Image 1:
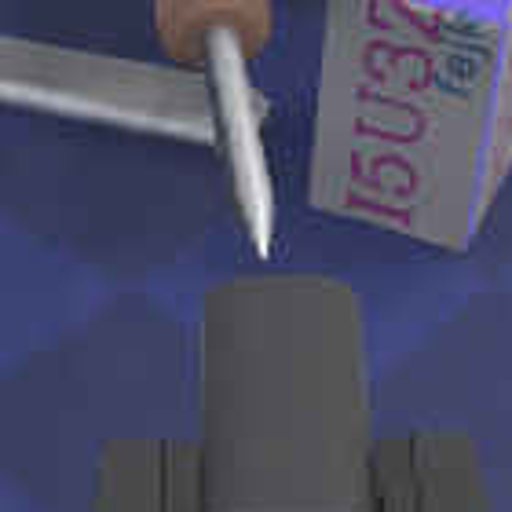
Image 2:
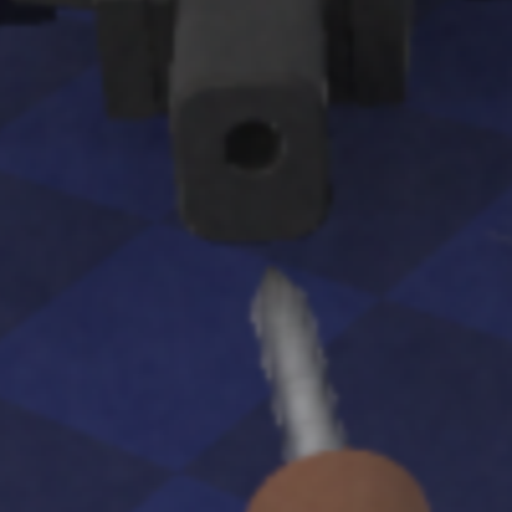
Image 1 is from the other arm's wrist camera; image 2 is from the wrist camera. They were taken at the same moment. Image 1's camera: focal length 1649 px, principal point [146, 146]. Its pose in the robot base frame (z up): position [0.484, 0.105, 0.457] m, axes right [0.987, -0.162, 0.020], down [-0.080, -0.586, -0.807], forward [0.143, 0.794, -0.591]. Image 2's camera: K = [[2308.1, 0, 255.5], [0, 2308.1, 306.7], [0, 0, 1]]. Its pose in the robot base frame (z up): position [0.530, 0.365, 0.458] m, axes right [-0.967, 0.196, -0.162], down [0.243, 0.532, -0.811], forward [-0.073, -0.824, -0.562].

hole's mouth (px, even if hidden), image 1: [277, 329]
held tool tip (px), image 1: [262, 259]
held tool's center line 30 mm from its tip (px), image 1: [221, 59]
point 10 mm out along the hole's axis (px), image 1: [275, 251]
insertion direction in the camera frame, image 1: [-0.04, 0.60, -0.80]
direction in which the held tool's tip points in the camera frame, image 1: [0.09, 0.65, -0.76]
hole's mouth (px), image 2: [253, 149]
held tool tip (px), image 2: [270, 268]
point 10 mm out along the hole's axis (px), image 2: [252, 213]
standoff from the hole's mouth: 12.8 mm
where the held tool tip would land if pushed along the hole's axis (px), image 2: [270, 184]
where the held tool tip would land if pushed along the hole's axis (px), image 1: [265, 359]
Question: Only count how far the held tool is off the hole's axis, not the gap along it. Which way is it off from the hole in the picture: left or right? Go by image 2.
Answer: Right
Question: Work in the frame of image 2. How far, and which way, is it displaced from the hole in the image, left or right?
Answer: 1.4 mm right
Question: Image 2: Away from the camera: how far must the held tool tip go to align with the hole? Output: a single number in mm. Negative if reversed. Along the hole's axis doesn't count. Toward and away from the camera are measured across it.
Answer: -3.3
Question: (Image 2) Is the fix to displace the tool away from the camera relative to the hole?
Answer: No
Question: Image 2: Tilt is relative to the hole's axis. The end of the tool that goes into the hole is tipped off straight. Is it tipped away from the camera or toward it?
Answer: away
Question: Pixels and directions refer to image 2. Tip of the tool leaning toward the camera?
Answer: No
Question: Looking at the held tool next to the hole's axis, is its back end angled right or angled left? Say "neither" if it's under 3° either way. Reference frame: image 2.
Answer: right
